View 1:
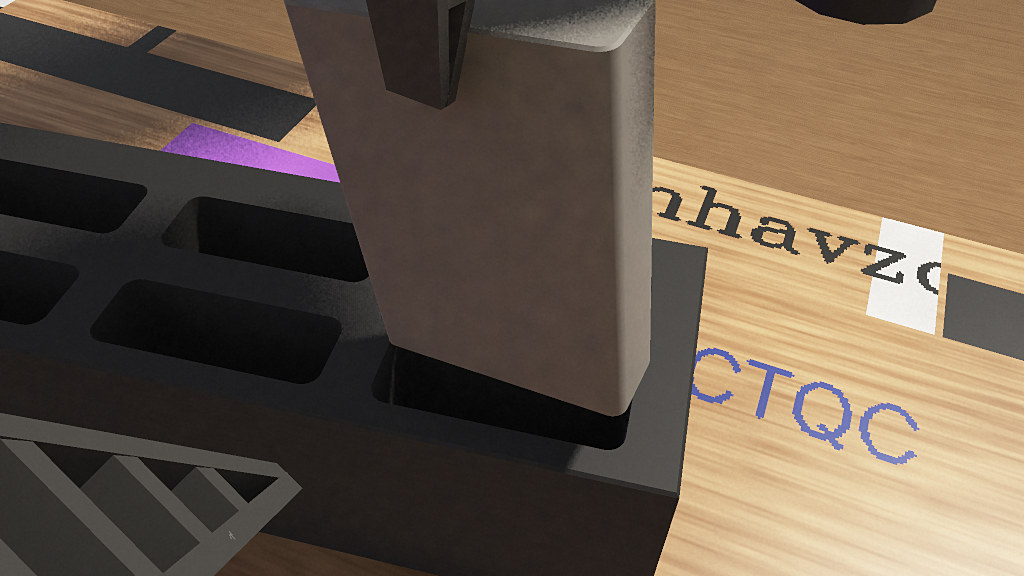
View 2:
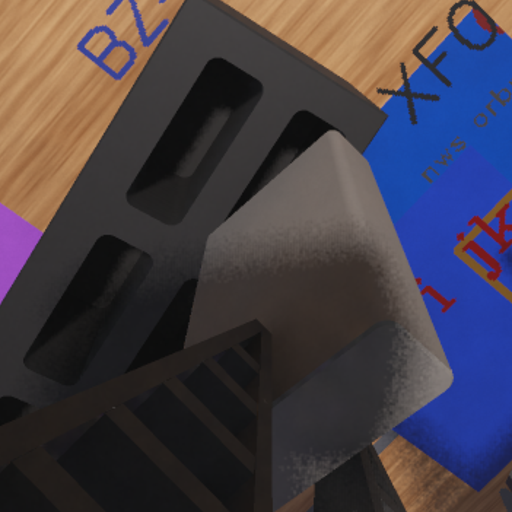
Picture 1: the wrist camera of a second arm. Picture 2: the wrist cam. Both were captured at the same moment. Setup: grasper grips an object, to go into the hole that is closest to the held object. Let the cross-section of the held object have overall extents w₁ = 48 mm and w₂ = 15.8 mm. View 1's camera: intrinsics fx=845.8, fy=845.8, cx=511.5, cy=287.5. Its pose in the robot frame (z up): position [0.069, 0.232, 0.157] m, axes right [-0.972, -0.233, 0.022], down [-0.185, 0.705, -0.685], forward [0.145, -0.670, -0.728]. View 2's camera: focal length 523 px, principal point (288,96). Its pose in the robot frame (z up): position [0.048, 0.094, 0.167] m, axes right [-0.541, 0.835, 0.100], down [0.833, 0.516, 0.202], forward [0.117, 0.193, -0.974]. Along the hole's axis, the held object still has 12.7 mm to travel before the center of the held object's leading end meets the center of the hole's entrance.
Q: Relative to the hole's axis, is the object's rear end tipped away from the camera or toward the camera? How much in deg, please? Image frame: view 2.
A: away, 5°
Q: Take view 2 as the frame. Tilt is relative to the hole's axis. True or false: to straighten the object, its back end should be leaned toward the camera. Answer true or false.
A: true
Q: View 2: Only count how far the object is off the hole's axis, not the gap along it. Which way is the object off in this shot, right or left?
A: It's off to the right.
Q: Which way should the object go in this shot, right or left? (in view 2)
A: It should go left.
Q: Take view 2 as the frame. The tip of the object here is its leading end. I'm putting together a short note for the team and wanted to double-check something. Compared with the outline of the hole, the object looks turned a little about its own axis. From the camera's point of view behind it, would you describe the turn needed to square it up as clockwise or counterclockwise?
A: Counterclockwise
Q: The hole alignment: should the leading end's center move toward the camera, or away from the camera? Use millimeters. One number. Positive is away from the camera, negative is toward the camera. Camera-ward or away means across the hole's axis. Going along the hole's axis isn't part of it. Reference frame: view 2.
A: 1.6
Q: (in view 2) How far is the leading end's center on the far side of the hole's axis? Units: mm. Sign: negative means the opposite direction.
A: -1.6
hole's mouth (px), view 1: (502,388)
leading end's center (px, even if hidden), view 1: (515,348)
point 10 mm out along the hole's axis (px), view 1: (503,356)
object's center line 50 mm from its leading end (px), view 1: (479,120)
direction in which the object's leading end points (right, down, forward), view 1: [0.10, 0.71, 0.70]
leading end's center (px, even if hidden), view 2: (286,203)
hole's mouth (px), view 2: (278,192)
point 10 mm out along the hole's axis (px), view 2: (281,206)
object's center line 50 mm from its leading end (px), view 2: (292,344)
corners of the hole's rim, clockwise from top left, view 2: (299,105), (350,136), (258,273), (207,246)
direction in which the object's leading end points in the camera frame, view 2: [-0.03, -0.31, 0.95]
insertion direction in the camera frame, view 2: [-0.10, -0.20, 0.97]
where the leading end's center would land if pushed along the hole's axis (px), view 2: (282,185)
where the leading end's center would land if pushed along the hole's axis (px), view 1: (513,390)
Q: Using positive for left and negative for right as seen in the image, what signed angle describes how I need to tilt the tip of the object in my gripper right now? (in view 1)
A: 7°
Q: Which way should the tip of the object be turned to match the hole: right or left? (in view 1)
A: Left
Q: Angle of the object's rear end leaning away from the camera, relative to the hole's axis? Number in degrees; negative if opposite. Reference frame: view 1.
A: 2
